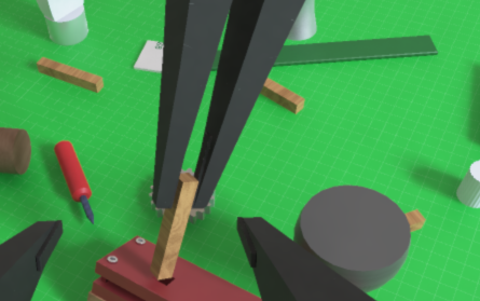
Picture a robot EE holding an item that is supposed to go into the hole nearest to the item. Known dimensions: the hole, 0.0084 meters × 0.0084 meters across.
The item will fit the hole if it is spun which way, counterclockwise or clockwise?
counterclockwise
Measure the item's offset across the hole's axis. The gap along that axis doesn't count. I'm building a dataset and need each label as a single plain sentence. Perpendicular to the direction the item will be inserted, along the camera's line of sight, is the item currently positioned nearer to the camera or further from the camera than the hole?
It is positioned nearer to the camera.
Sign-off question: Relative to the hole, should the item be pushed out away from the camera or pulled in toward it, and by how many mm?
Out away from the camera, 1.5 mm
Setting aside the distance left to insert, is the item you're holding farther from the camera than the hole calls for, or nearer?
Nearer
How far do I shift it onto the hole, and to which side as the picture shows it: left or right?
2.0 mm to the right
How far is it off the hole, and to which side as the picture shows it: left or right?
2.0 mm to the left
